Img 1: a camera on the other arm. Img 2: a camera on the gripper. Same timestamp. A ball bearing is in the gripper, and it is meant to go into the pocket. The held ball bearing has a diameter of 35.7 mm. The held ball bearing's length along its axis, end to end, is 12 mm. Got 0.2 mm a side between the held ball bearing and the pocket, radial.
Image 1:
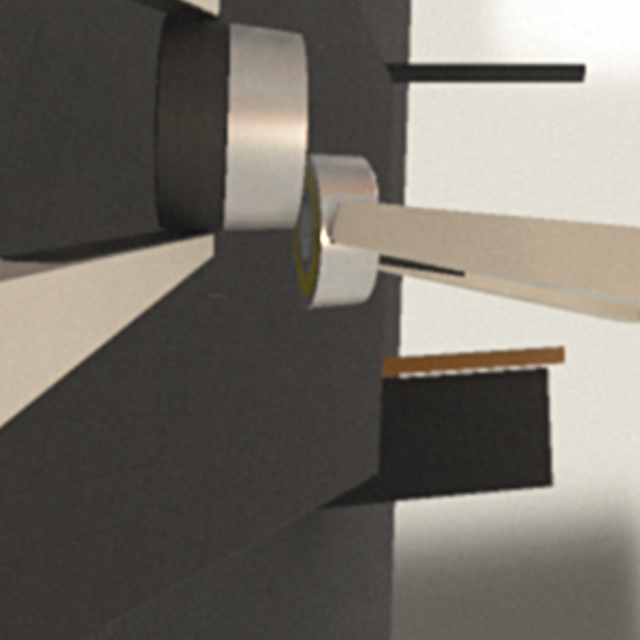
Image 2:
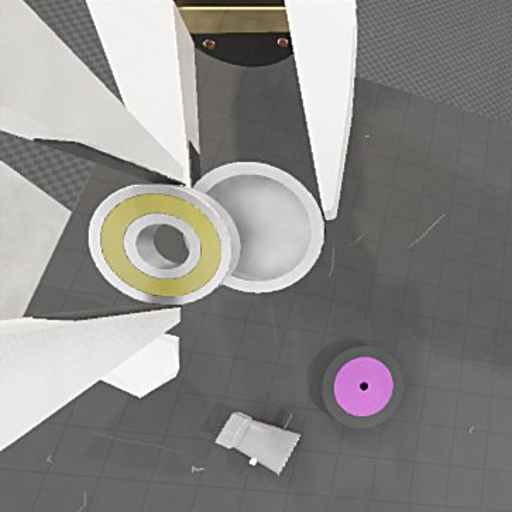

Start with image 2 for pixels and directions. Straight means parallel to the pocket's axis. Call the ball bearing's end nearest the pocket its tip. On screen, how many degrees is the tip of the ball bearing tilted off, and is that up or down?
4°, up
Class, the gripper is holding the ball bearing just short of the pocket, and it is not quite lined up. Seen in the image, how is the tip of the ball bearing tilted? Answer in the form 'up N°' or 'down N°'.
up 4°
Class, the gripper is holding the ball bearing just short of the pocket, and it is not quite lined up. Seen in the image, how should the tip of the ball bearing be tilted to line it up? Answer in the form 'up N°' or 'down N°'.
down 4°
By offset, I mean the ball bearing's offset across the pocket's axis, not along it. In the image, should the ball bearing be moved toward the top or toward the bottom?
Top
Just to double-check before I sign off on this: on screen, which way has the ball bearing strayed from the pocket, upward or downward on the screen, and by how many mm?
Downward, 2.2 mm
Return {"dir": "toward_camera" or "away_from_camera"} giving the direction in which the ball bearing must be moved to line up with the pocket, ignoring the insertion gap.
{"dir": "toward_camera"}
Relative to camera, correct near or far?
Near
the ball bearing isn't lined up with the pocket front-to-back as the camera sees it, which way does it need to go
forward, toward the camera
